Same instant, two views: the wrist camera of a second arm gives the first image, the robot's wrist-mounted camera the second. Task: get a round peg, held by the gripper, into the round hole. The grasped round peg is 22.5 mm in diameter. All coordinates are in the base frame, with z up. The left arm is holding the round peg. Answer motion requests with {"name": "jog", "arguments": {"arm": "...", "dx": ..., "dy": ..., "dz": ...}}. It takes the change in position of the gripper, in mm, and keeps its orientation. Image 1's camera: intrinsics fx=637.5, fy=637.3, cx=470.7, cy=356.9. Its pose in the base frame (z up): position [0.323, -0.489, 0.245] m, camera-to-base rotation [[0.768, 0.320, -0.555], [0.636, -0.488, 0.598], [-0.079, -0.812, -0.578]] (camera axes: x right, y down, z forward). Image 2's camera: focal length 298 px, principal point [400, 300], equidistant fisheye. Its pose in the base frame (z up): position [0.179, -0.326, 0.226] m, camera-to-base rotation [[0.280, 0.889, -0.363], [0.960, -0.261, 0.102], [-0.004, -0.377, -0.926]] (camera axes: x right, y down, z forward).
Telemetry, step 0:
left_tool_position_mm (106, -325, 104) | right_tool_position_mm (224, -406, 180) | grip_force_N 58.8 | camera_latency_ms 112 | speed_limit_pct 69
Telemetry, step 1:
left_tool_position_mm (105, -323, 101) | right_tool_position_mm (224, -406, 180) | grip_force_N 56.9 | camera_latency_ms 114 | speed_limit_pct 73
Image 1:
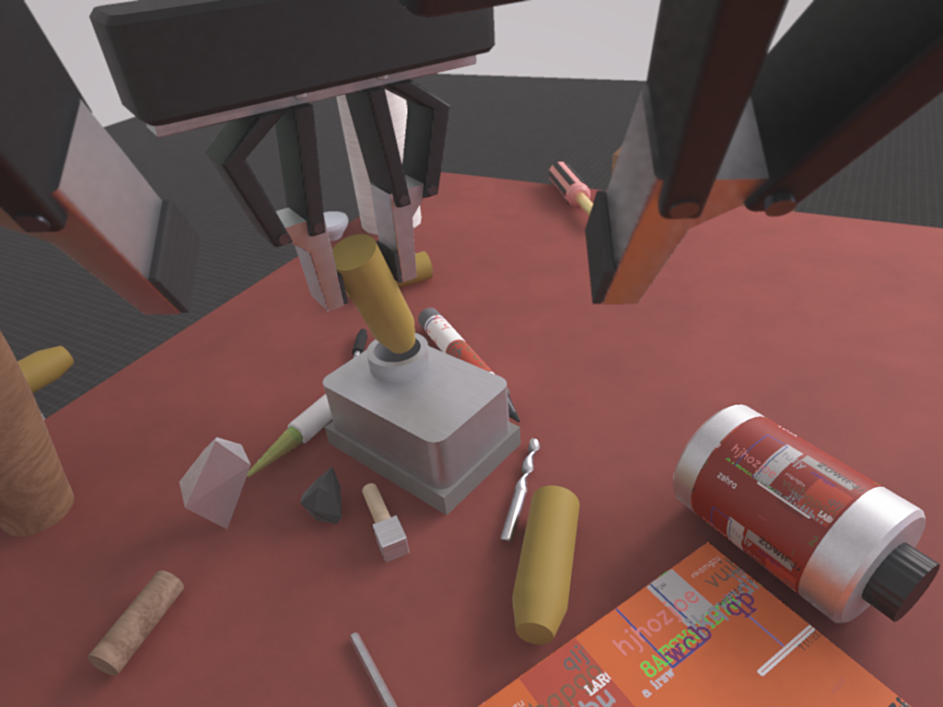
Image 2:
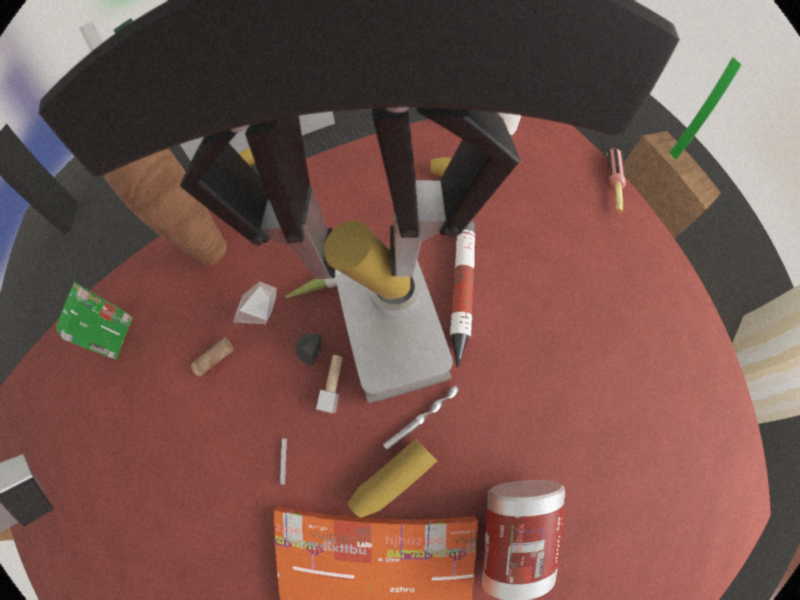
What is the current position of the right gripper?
(224, -406, 180)
